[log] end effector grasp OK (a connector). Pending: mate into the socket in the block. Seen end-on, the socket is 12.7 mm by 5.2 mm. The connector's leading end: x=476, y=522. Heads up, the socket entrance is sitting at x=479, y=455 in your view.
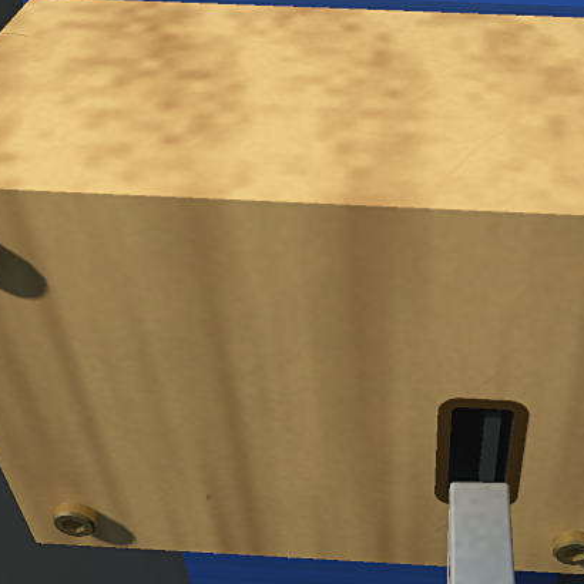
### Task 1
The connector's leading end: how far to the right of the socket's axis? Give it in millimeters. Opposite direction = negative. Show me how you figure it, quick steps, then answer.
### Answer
Tip at x=476, y=522, socket at x=479, y=455
Gap along the axis ≈ 6.7 mm
Pushed straight in, it lands at x=477, y=454
Its miss has a component of 2.3 px to the left
Scale that way ≈ 11.62 px/mm
Offset = 2.3 / 11.62 = 0.2 mm
Answer: -0.2

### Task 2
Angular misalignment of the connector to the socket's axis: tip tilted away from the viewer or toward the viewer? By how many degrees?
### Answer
2 degrees toward

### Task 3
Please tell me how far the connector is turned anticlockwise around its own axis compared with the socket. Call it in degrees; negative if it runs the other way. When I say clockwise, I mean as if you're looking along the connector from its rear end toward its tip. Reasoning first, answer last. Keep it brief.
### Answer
Across its tip, its midline runs from x=448, y=522 to x=504, y=522
Matched to the socket, that would run from x=448, y=521 to x=504, y=523
So it's rolled about 1° anticlockwise
Answer: 1

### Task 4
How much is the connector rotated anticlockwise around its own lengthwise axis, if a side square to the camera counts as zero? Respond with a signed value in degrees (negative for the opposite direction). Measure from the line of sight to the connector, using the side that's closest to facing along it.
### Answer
-3

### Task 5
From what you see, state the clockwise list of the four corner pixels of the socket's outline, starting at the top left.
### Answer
x=451, y=406, x=515, y=409, x=504, y=500, x=446, y=496

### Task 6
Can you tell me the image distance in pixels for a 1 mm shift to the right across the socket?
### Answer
11.6

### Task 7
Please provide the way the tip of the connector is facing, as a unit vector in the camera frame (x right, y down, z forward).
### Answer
[0.02, -0.67, 0.74]
